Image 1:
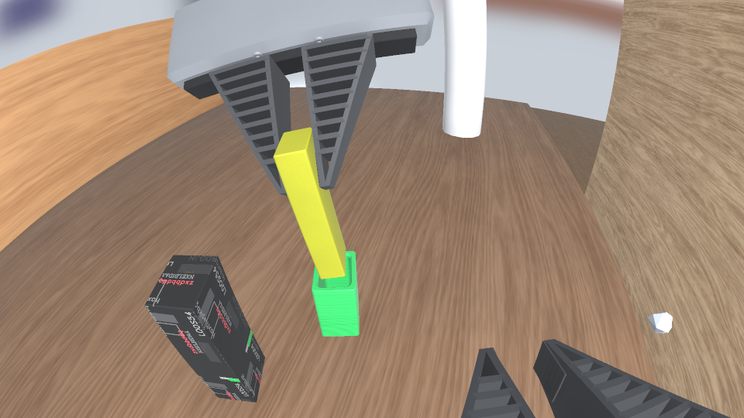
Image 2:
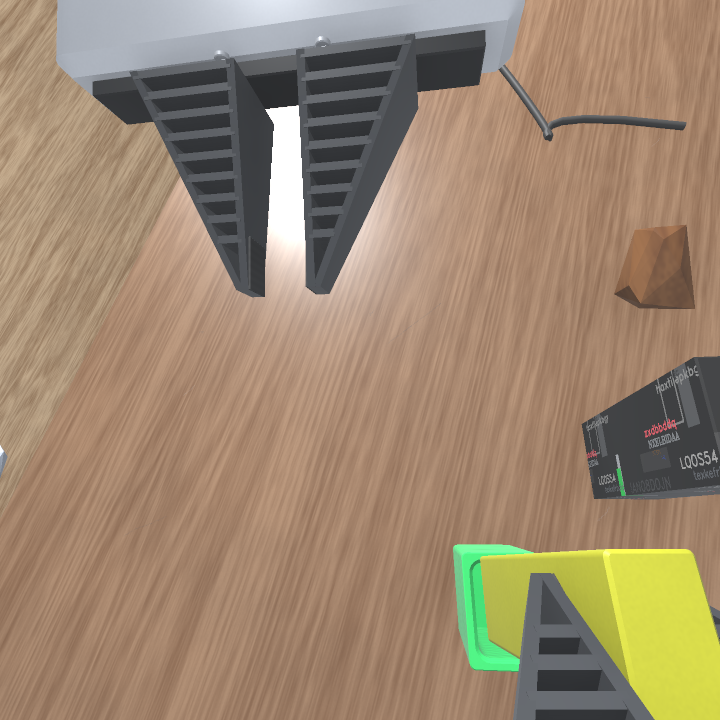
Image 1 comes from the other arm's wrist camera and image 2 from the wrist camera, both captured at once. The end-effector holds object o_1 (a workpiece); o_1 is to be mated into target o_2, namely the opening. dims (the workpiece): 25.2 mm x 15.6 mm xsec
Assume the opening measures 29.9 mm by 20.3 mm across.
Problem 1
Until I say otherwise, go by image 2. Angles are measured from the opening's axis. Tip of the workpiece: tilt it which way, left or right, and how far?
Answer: 7.7° to the right
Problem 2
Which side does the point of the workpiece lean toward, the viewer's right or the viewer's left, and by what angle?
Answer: The viewer's left, 7.7°
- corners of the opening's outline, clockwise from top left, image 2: [471, 562], [529, 563], [541, 660], [480, 658]
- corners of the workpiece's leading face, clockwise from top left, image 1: [323, 250], [345, 247], [344, 276], [321, 279]
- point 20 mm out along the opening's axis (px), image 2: [516, 622]
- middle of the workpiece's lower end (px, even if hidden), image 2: [507, 597]
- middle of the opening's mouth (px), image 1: [334, 269]
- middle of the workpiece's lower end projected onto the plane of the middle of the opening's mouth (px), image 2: [501, 592]
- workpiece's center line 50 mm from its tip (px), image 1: [312, 199]
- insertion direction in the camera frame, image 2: [0.13, 0.34, 0.93]
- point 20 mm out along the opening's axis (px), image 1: [331, 246]
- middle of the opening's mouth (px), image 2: [505, 609]
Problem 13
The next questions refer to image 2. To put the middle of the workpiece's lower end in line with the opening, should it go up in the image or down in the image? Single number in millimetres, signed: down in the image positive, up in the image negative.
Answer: +5
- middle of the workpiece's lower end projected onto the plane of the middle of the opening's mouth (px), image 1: [335, 275]
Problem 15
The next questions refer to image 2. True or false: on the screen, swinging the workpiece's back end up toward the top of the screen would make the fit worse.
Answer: True
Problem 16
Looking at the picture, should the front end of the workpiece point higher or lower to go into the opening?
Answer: higher
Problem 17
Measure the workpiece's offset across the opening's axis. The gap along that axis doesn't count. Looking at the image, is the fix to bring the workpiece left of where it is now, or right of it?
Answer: The fix is to bring it right.
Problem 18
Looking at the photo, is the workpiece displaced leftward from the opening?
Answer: Yes
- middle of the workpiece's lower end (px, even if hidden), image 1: [333, 262]
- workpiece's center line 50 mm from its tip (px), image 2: [573, 613]
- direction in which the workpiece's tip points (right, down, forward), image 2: [0.00, 0.42, 0.91]
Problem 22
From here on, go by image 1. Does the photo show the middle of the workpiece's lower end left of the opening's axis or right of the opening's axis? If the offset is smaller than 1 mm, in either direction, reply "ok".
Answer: ok
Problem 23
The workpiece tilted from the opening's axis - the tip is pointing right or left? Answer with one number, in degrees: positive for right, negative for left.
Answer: +8.3
